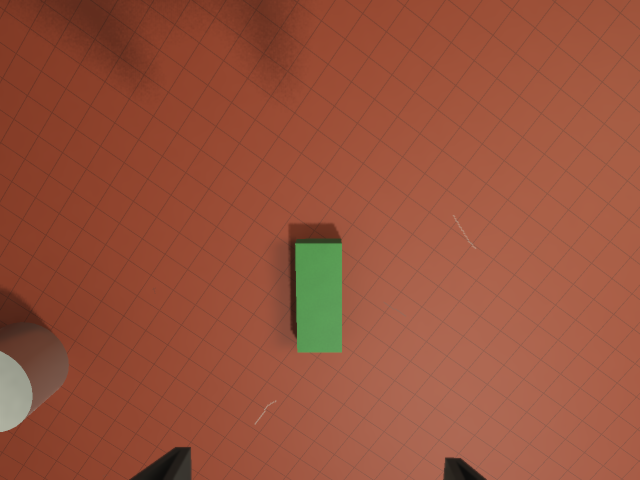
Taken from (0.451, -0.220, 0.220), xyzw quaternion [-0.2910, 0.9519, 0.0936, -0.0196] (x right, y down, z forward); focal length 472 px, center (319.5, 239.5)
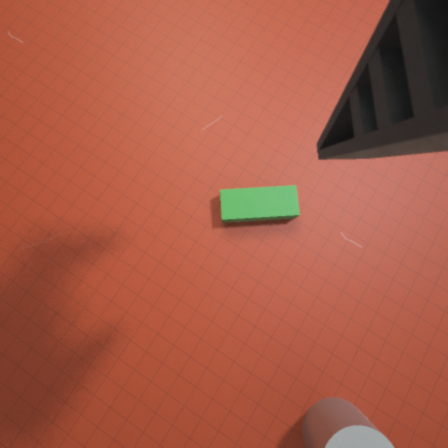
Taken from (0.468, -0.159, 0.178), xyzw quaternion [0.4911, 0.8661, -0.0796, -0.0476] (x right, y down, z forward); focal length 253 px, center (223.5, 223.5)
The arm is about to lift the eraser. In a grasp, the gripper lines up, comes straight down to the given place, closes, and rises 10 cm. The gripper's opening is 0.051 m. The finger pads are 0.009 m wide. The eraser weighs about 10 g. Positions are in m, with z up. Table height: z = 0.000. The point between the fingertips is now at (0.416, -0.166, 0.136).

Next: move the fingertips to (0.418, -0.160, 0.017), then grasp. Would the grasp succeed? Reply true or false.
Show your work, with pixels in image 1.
Open fingertips: (257, 299) and (370, 303)
Their height above the table: 0.017 m
Way in: clear.
Between the pads: nothing. They close 0.006 m short of it.
Answer: false
